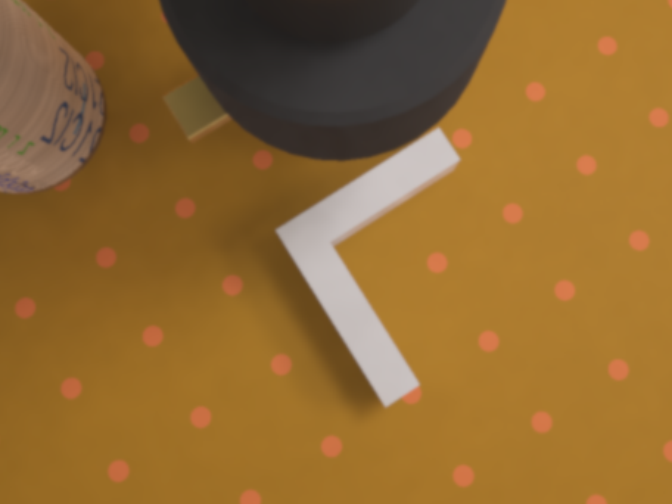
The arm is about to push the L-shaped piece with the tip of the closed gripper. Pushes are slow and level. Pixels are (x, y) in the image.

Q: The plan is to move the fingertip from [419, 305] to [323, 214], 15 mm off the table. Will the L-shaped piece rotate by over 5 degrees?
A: No
